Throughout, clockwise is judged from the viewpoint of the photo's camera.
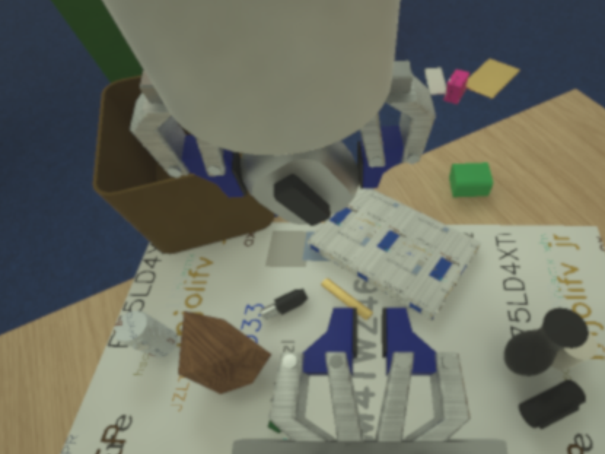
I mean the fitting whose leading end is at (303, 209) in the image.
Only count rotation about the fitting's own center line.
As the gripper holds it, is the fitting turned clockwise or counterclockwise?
counterclockwise

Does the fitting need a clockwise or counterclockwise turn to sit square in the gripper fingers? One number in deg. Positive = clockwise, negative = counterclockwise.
31
